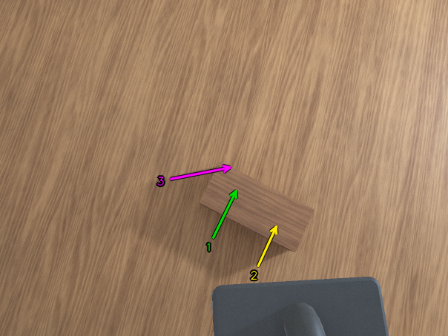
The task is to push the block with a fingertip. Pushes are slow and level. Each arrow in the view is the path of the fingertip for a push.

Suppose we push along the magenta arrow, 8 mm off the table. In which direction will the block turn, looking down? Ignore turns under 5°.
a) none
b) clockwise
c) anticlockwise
b
